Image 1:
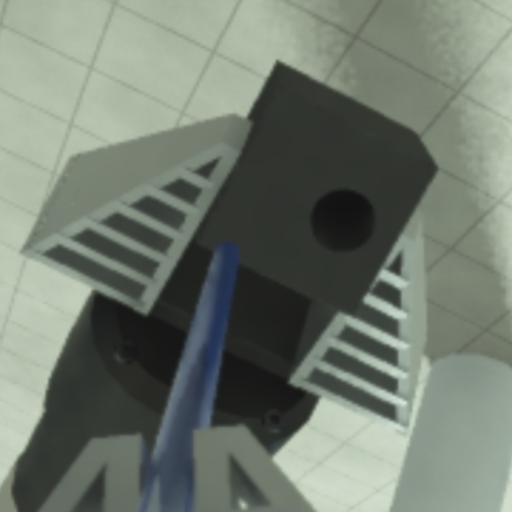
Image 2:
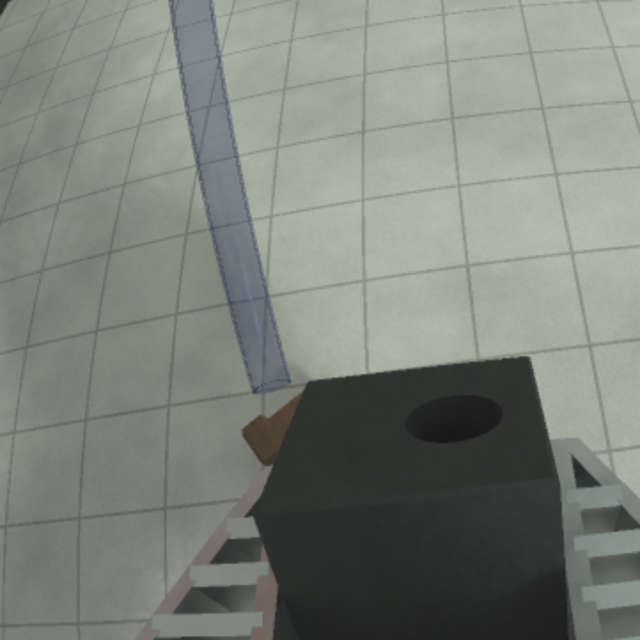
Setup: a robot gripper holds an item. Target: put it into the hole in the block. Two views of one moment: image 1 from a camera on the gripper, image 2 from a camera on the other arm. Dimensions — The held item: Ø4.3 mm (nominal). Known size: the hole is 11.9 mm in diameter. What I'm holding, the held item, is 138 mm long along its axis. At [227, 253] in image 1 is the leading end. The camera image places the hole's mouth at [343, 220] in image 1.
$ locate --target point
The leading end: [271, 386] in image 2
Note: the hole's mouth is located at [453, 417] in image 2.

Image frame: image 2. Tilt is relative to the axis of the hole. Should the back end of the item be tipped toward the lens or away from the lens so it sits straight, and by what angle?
Toward the lens, 8°
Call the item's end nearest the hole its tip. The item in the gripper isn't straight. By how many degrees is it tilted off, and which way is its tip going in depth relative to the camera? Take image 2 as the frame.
8°, tip toward the camera
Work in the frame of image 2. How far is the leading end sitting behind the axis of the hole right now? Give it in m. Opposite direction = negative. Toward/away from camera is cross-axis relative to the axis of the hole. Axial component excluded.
-0.0078
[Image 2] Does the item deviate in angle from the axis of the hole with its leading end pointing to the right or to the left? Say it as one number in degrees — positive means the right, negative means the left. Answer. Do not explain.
3
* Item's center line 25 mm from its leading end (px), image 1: [220, 281]
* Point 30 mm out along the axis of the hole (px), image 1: [356, 275]
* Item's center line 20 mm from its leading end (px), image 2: [223, 191]
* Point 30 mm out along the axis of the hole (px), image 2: [422, 166]
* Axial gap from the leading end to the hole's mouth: 0.0118 m
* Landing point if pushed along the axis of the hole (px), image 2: [298, 484]
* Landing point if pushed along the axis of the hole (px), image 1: [229, 233]
